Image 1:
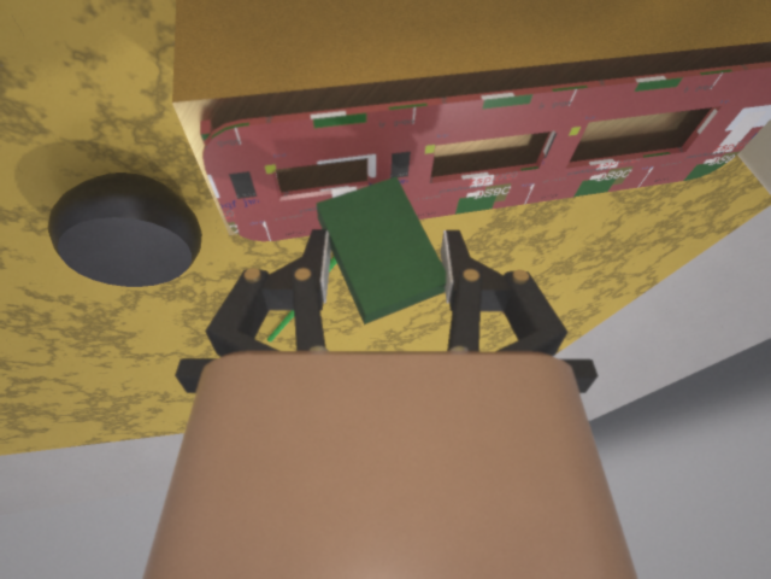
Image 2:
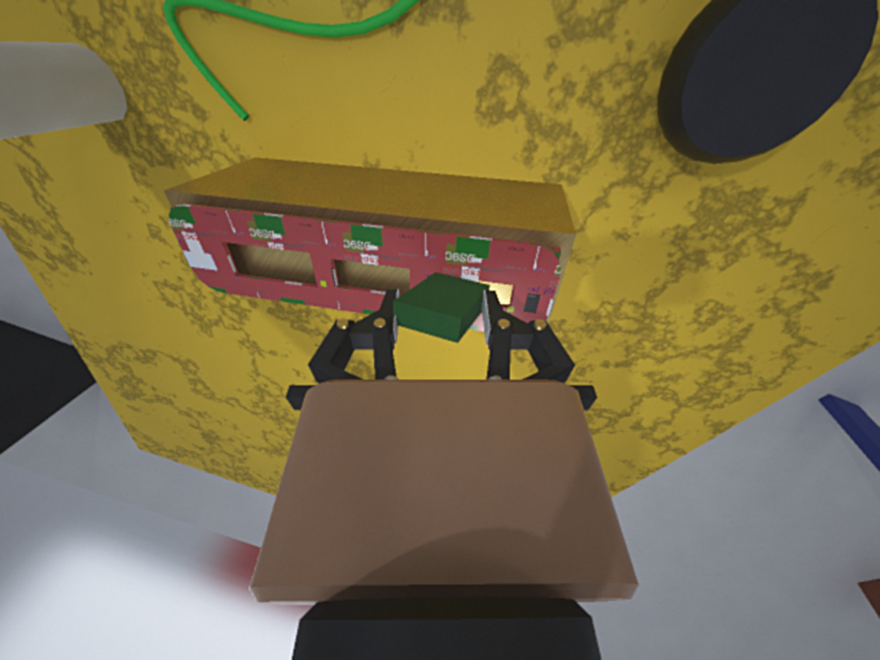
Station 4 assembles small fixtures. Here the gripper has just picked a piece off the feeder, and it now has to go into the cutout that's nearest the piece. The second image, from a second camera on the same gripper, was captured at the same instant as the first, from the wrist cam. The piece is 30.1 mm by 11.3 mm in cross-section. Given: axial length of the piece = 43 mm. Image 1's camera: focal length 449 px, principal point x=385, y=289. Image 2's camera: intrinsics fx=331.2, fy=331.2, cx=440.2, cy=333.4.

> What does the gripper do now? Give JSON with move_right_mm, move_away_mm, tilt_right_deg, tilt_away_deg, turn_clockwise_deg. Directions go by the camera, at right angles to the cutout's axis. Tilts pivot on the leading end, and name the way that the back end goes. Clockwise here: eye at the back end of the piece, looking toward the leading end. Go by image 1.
{"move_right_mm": -9.8, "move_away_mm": -6.0, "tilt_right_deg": -11, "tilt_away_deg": -12, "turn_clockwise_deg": 0}
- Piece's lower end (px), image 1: x=356, y=198
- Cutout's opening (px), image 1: x=324, y=179
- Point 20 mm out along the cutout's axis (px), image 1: x=333, y=223
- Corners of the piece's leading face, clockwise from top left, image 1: x=316, y=202, x=396, y=176, x=393, y=194, x=317, y=219
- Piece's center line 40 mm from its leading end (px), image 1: x=403, y=296
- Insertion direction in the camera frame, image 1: [-0.21, -0.85, 0.49]
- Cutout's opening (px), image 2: x=480, y=293
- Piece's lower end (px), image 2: x=460, y=288
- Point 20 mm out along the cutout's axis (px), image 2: x=476, y=314
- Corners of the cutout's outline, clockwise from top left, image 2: x=452, y=278, x=513, y=286, x=508, y=307, x=450, y=299
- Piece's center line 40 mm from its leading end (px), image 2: x=428, y=319
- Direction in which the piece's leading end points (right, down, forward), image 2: [0.39, -0.43, 0.81]
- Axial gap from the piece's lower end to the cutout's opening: 0.006 m
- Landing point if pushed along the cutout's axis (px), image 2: x=462, y=282
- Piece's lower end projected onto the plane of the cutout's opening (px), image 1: x=353, y=185
